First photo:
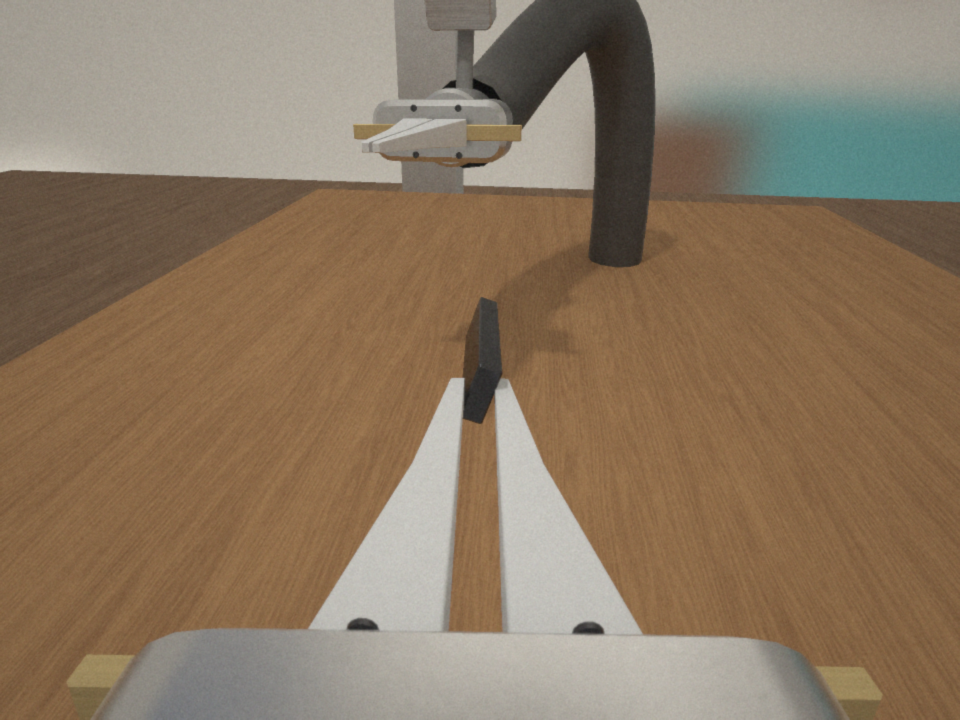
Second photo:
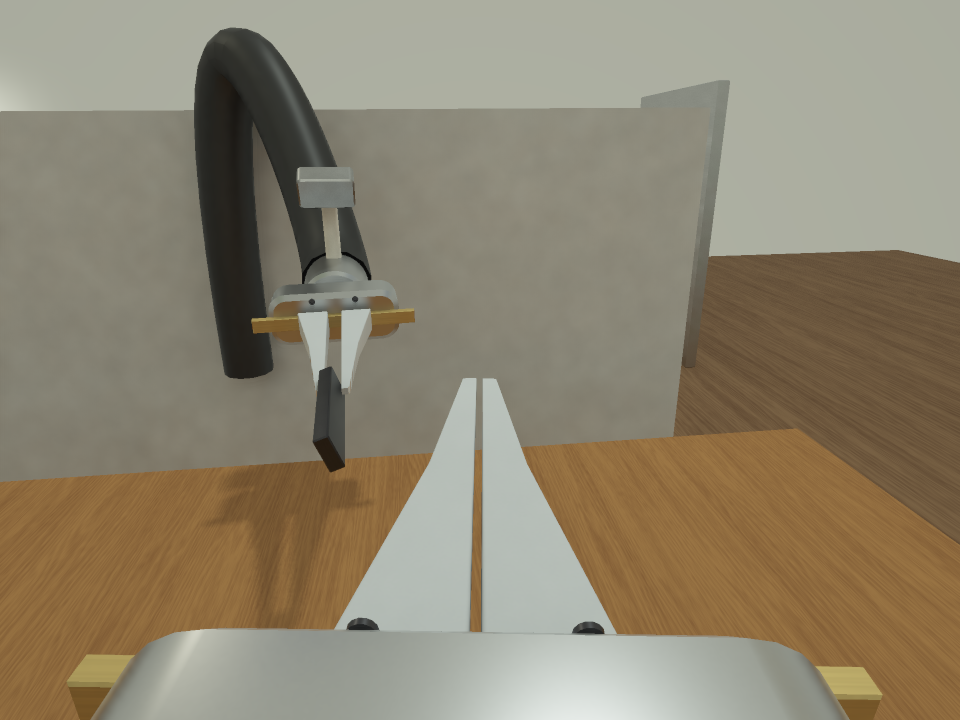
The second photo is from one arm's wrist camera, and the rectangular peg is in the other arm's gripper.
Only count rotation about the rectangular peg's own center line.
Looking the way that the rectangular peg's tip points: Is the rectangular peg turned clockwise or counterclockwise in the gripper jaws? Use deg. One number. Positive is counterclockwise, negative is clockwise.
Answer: -19

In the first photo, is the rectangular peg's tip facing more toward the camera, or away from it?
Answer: away

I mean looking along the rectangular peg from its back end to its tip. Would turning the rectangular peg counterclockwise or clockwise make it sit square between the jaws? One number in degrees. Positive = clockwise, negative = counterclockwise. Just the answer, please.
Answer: -19
